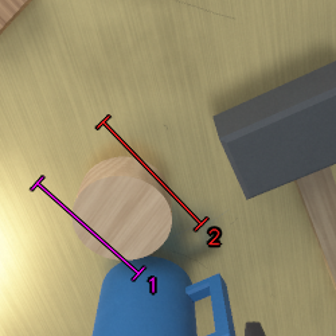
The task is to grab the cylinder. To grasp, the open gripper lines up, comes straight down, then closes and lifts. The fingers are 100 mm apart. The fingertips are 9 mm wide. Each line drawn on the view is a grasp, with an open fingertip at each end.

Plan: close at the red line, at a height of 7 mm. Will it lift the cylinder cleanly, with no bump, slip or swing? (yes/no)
no
